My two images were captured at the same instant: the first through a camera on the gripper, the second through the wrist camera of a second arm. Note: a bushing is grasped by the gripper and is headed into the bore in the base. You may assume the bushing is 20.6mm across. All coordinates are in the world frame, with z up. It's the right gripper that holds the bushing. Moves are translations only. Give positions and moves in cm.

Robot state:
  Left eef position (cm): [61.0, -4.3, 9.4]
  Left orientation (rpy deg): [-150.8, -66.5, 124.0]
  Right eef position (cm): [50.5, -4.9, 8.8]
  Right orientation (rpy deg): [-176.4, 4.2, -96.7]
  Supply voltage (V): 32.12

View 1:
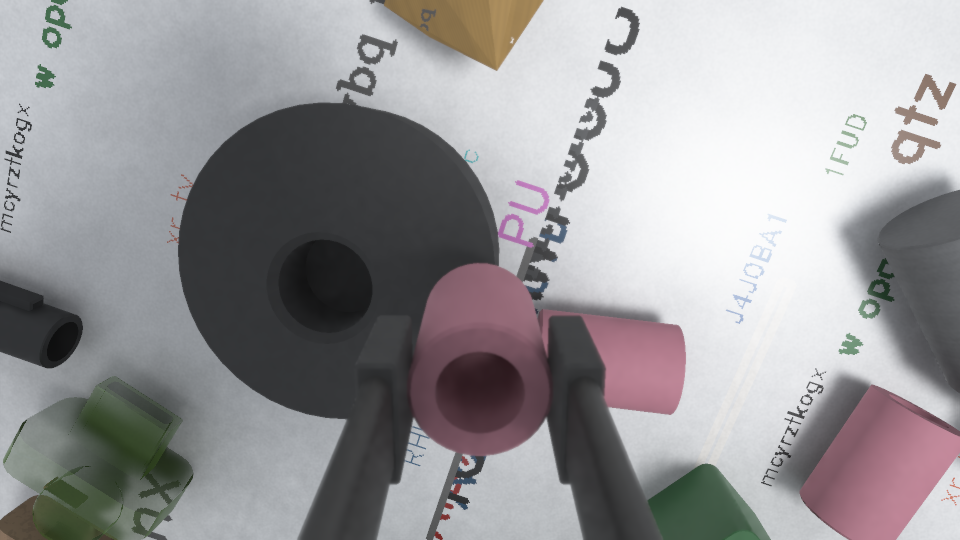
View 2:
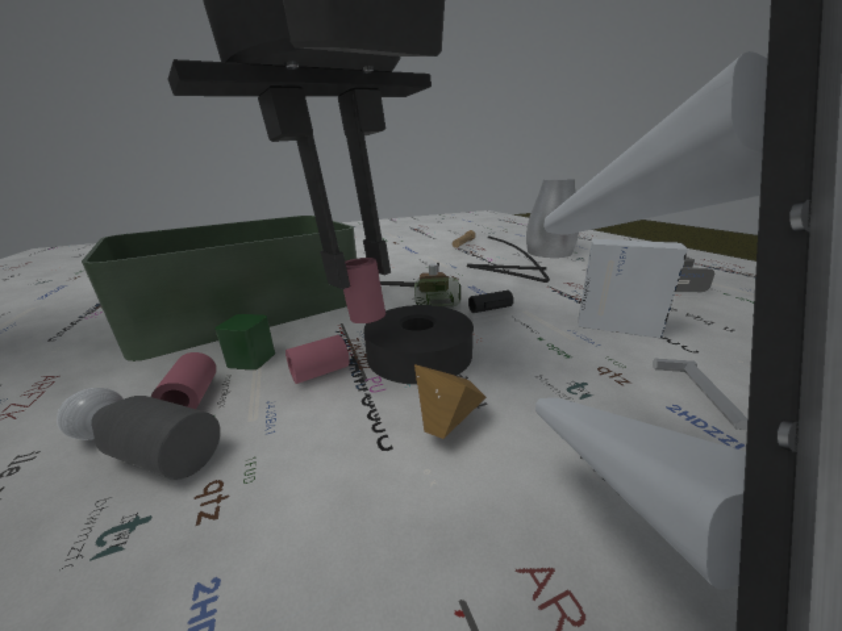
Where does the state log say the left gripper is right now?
[61.0, -4.3, 9.4]

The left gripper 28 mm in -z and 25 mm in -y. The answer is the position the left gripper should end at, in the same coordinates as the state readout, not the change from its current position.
[61.0, -6.8, 6.6]

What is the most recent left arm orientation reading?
[-150.8, -66.5, 124.0]
